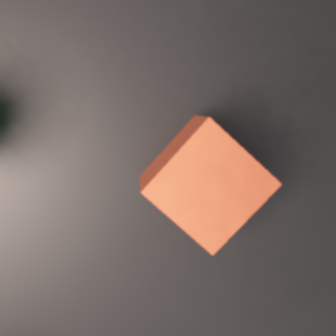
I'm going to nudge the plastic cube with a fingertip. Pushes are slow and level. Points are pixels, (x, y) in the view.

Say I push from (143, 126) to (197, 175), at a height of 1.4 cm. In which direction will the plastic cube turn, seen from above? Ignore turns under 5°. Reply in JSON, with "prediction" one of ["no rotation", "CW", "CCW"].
{"prediction": "no rotation"}
